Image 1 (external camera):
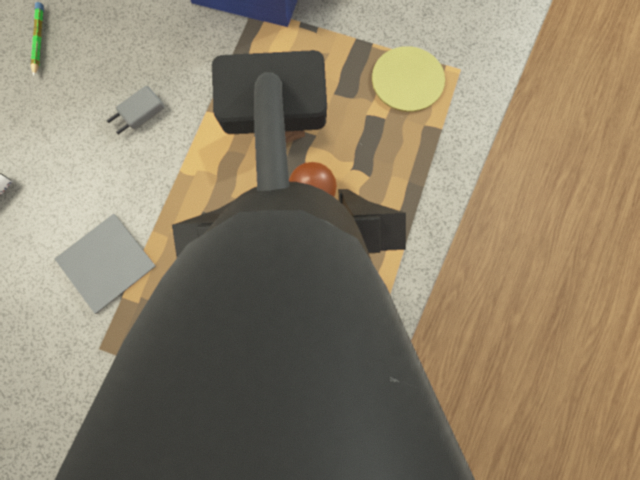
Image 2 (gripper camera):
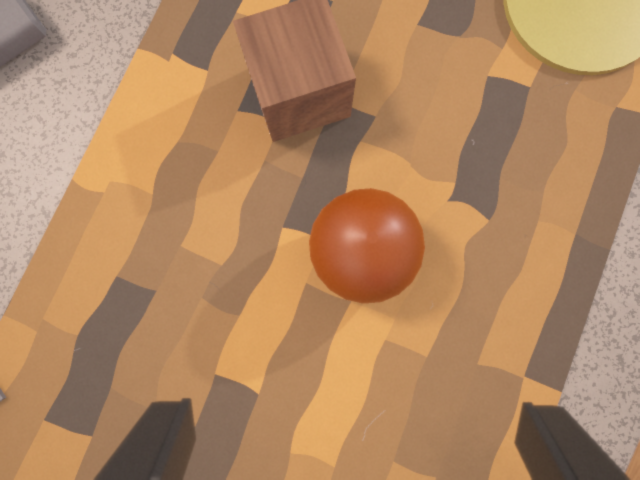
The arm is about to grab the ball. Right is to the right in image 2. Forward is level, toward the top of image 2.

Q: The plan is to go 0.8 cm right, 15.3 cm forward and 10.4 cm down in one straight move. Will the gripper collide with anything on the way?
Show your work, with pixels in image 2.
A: Path of the gripper's tip: (355, 419) to (354, 25)
Height above the table: 13.5 cm to 3.1 cm
After 16.0 cm, a finger hits the cube at (277, 62).
Answer: Yes
